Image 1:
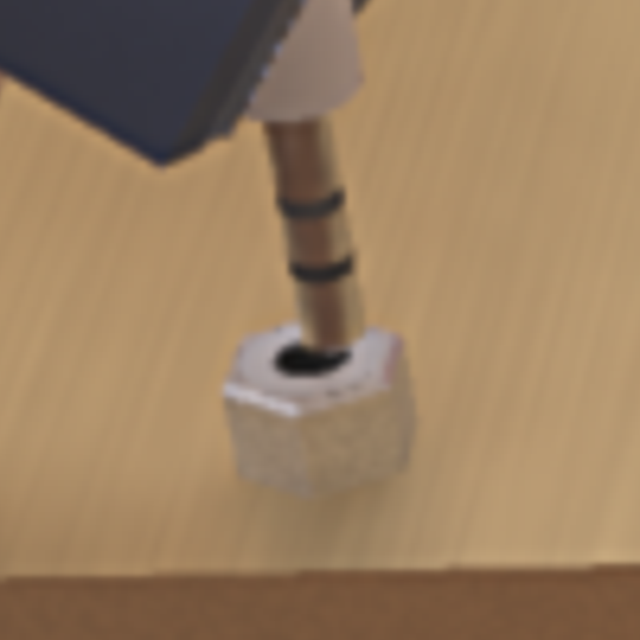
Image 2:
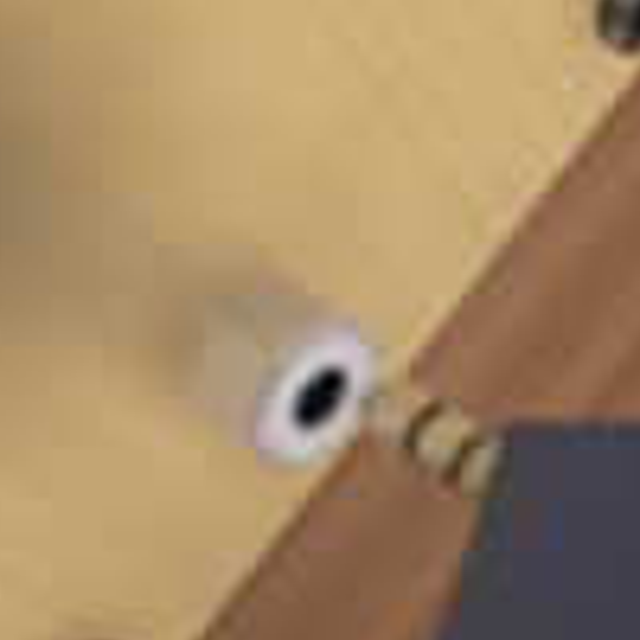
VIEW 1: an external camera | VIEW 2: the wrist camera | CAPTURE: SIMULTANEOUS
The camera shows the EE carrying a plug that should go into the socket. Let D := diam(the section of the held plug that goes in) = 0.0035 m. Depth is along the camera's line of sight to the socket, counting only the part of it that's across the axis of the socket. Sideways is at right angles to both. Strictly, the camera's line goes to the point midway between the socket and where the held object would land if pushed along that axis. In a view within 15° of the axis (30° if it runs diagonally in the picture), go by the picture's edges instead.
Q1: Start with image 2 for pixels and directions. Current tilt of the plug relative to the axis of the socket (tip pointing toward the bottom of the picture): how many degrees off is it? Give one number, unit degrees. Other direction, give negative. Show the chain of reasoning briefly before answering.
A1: Tip at (374,397)
10 mm back along its center line: (500,478)
If it were straight, that would be at (500,478)
The difference has a component of 0.0 px toward the top of the picture
At about 18.56 px/mm, that's 0.0 / 18.56 = 0.0 mm
Its tail end leans asin(0.0 / 10) = 0° that way
=> 0
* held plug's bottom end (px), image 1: (335,341)
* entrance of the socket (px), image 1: (312,358)
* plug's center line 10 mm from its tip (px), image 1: (303,161)
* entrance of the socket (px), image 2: (320,397)
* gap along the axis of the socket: 1.8 mm
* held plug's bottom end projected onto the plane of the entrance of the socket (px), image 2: (353,383)
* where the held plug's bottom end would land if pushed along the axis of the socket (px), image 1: (341,373)
